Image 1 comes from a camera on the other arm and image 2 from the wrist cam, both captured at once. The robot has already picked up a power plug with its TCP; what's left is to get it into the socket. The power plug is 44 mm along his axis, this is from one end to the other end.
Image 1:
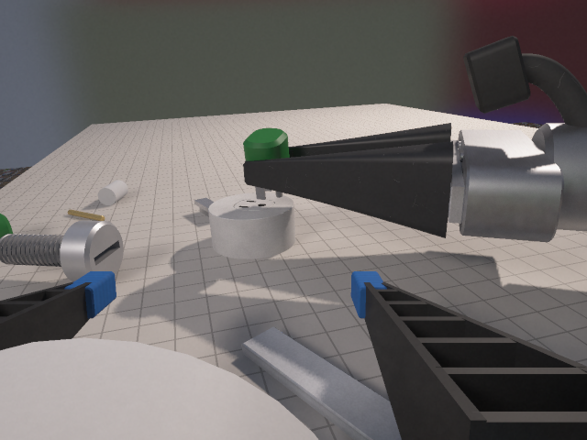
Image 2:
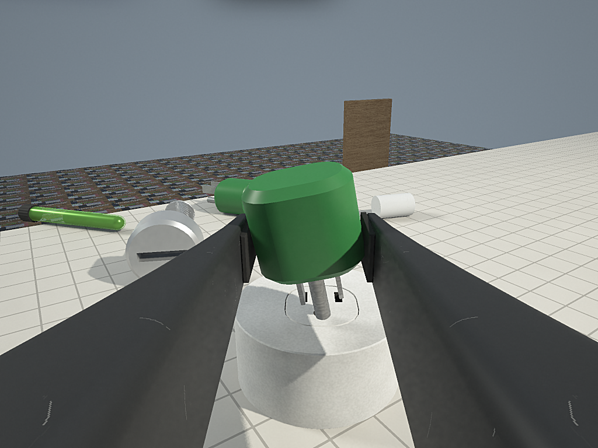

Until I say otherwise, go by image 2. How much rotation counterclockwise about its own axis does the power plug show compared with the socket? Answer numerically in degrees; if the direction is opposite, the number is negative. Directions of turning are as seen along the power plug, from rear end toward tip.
0
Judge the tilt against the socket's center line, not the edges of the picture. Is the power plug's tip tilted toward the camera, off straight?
No.
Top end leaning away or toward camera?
toward
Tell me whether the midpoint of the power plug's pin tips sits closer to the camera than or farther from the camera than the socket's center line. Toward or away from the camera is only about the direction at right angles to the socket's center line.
Closer
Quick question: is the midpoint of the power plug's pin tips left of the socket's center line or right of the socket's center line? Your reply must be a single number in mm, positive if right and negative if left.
0.5
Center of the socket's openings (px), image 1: (254, 204)
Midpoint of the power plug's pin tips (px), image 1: (271, 195)
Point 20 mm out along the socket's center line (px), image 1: (252, 177)
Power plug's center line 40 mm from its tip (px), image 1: (265, 141)
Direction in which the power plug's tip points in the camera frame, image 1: [0.06, 0.85, 0.52]
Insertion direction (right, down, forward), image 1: [0.04, 0.94, 0.35]
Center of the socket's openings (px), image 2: (321, 304)
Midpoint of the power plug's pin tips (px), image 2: (322, 305)
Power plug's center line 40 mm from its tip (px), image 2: (297, 189)
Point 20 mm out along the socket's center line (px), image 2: (321, 252)
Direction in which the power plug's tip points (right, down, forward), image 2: [0.20, 0.91, 0.36]
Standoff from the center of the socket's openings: 7.4 mm
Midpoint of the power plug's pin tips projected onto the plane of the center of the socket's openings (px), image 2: (322, 325)
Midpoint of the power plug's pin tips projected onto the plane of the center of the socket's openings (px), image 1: (272, 205)
